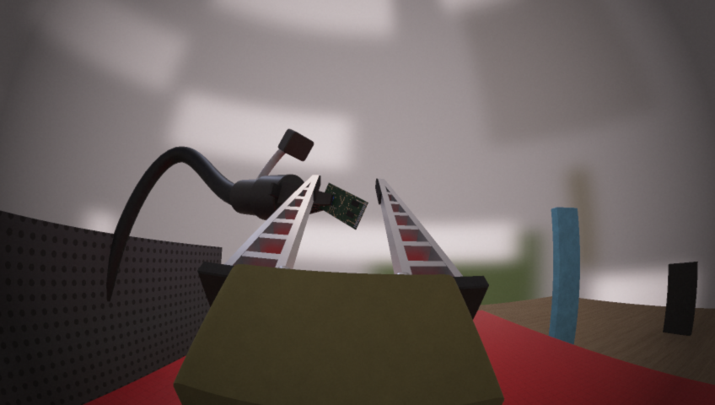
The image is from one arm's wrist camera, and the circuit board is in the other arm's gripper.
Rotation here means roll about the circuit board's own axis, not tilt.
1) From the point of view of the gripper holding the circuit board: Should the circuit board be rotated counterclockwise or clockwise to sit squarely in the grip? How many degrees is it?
7.3° counterclockwise
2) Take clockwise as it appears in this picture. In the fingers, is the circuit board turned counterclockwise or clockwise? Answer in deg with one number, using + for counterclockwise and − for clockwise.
7.3
